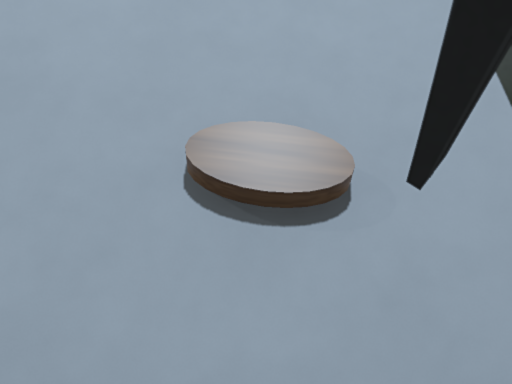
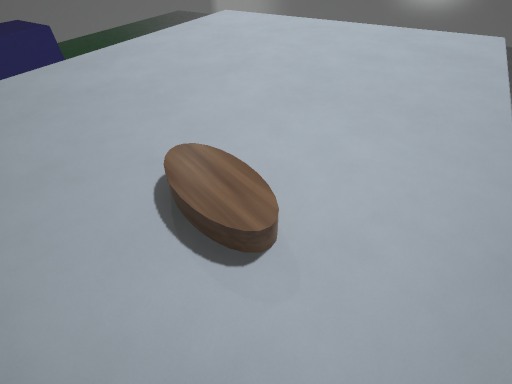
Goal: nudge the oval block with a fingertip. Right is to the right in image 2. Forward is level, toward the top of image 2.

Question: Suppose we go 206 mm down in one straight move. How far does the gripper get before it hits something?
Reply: About 194 mm
